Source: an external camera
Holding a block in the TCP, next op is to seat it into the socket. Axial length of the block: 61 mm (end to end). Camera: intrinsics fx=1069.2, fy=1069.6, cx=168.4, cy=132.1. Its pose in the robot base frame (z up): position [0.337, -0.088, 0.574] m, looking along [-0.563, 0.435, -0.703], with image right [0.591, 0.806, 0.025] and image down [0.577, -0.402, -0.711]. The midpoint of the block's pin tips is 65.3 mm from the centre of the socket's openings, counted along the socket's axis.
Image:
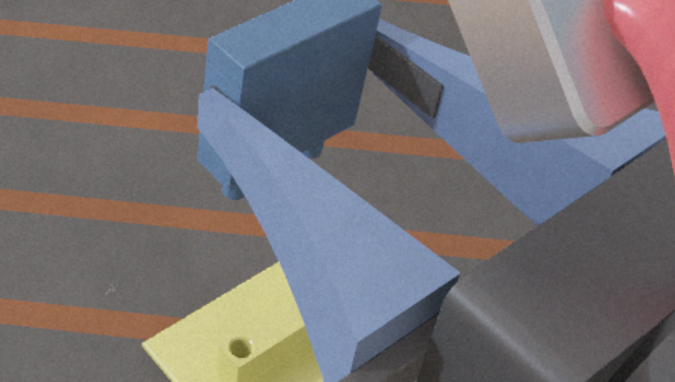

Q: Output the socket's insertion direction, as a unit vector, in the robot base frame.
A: [0.00, 0.00, -1.00]
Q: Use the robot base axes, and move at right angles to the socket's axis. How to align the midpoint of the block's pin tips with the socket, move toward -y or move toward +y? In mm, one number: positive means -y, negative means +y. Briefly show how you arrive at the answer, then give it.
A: Move to the right ≈ 8.7 mm, along [0.73, 0.68, 0.00]
Move further from the camera ≈ -11.6 mm, along [-0.68, 0.73, 0.00]
y: 8.7 × 0.68 + -11.6 × 0.73 = -2.6 mm
=> +2.6
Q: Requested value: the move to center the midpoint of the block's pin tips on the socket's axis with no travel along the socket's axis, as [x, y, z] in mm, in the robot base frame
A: [14.3, -2.5, 0.0]
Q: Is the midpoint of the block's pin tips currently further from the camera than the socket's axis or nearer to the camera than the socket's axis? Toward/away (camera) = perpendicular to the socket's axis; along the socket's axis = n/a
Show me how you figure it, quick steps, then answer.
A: Tip at (272, 171), socket at (276, 325)
Gap along the axis ≈ 65.3 mm
Pushed straight in, it lands at (256, 295)
Its miss has a component of 26.5 px further from the camera
Scale that way ≈ 2.28 px/mm
Offset = 26.5 / 2.28 = 11.6 mm
=> further
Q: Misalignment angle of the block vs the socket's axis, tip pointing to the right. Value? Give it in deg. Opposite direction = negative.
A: -1
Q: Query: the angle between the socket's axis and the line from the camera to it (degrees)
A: 36 degrees
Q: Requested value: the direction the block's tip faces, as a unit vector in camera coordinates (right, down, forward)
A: [-0.04, 0.71, 0.70]
